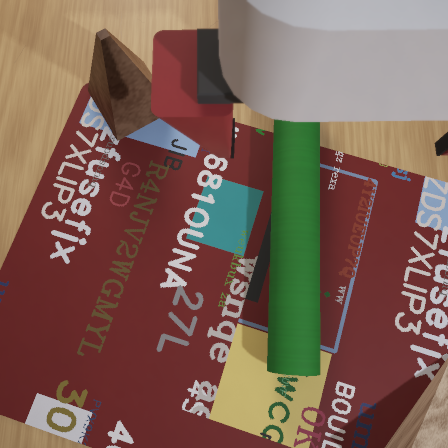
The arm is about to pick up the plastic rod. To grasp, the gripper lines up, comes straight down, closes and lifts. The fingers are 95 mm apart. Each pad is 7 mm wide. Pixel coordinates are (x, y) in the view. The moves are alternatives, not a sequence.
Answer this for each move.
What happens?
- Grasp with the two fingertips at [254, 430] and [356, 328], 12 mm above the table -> It slips out as the fingers close.
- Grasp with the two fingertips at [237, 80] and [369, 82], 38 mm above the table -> The fingers miss it, and close on air.
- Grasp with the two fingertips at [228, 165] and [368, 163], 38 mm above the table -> The fingers miss it, and close on air.
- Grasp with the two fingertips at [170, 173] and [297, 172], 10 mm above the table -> A finger hits the plastic rod on the way in.
